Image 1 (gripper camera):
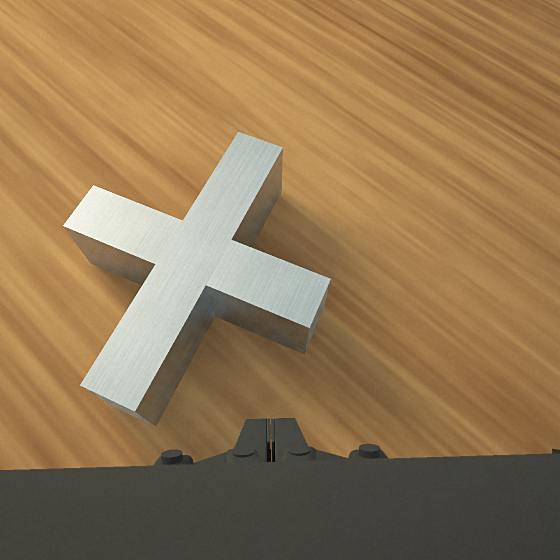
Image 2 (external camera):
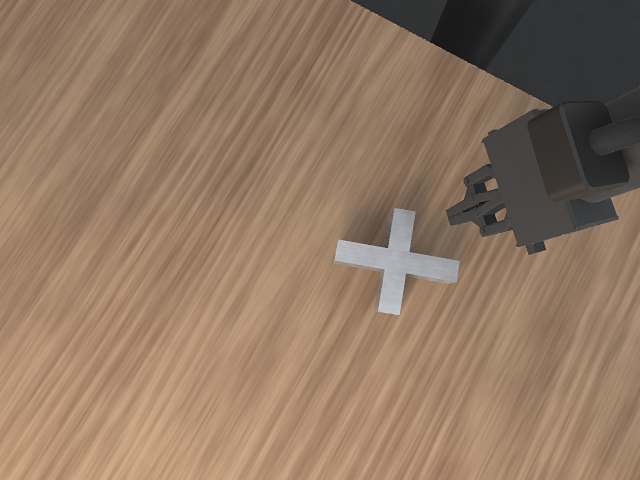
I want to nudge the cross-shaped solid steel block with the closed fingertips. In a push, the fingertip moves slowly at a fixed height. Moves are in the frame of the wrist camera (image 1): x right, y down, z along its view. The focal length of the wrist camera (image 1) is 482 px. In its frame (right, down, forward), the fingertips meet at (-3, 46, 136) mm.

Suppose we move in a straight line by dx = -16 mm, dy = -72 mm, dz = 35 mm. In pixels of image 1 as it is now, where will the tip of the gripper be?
(226, 204)

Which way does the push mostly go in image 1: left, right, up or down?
up

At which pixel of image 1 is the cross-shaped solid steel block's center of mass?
(199, 270)

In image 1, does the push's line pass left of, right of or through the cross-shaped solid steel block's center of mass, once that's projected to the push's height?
Right of it

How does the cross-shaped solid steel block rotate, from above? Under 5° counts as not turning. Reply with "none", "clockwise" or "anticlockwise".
anticlockwise

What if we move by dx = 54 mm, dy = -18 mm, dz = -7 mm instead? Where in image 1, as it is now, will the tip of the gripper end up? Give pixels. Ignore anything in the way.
(473, 382)

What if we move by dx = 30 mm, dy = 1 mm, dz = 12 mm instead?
(369, 431)

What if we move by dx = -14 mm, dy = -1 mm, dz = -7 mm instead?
(216, 447)

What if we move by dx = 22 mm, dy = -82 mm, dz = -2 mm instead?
(349, 149)

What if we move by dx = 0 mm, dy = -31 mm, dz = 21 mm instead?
(272, 325)
